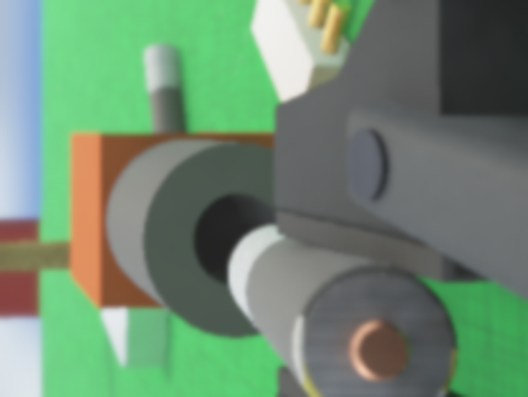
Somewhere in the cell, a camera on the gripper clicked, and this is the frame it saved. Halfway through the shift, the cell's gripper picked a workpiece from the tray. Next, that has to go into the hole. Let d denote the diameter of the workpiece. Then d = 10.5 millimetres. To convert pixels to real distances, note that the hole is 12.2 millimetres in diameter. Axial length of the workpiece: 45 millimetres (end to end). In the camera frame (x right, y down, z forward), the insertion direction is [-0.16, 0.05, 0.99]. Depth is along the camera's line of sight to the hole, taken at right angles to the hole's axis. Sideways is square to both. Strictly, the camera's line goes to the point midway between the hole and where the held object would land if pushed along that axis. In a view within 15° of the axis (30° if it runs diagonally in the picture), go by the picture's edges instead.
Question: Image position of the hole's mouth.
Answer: (238, 239)

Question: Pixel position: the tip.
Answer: (278, 274)

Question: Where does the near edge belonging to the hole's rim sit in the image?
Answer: (196, 222)

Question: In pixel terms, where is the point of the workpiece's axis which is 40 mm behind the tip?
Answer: (363, 337)

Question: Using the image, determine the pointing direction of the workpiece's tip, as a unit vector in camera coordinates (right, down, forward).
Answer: [0.03, 0.09, 1.00]

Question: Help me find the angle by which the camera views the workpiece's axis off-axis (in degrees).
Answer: 10°

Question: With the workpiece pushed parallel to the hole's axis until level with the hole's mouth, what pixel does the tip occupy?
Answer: (218, 248)

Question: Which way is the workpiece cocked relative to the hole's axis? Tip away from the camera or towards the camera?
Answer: away

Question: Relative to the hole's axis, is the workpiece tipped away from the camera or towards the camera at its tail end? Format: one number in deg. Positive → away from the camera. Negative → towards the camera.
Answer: -10

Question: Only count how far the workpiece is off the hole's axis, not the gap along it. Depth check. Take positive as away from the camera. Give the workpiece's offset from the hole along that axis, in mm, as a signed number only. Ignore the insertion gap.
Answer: -2

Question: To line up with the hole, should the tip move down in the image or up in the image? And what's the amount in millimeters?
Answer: up, 2 mm
